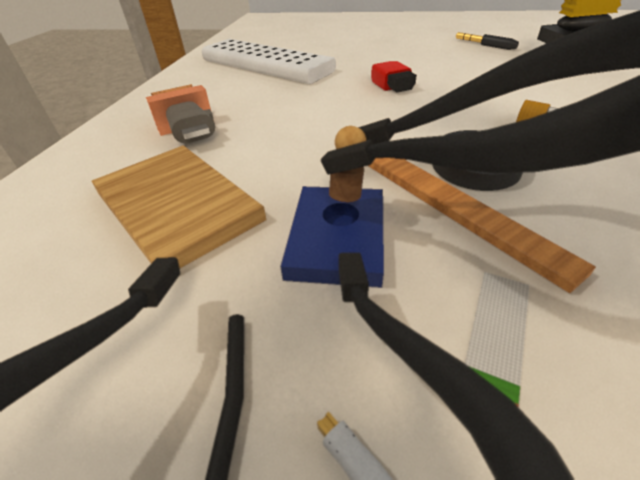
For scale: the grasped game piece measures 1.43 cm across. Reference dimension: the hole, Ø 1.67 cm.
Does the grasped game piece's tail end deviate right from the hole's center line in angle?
yes
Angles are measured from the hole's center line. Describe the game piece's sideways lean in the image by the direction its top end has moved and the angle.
Right, 5°
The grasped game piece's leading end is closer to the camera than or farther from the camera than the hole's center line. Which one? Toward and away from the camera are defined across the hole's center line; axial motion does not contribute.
farther
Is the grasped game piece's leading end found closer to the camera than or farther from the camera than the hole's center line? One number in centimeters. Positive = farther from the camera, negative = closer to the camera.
0.2
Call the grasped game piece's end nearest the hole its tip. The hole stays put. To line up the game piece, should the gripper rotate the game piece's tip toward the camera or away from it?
Rotate the tip 11° away from the camera.
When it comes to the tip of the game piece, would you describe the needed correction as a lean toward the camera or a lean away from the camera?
Away
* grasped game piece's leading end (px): (344, 195)
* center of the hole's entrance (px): (340, 214)
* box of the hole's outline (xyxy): [322, 202, 359, 226]
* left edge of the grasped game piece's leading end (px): (329, 194)
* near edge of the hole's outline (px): (340, 226)
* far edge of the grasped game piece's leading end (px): (344, 189)
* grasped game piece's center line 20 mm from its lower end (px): (349, 151)
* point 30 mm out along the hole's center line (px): (340, 155)
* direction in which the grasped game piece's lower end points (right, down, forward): [-0.06, 0.85, 0.52]
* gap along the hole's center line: 0.9 cm
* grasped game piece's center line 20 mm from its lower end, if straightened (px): (345, 155)
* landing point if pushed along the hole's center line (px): (344, 210)
